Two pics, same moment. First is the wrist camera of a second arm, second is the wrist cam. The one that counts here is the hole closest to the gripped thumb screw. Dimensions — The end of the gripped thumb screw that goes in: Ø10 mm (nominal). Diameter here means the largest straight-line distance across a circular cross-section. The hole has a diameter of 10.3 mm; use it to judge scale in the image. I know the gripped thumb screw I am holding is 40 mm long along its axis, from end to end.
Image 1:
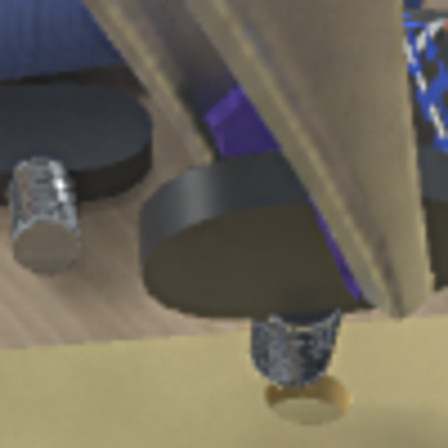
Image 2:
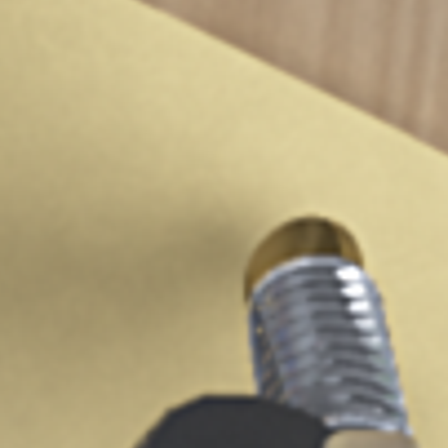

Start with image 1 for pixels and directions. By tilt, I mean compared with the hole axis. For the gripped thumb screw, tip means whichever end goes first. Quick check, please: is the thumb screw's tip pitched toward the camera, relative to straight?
No

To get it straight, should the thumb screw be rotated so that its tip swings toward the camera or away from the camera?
Toward the camera

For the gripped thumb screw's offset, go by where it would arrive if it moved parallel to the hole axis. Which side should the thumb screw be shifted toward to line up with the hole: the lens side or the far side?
the far side

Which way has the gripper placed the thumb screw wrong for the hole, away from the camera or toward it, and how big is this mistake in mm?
Toward the camera, 1.2 mm.

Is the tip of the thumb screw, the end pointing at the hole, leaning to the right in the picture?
No

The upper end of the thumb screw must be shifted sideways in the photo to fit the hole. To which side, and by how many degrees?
Left, 3°

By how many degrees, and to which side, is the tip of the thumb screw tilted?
3° to the left

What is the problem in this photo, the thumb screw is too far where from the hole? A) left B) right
A
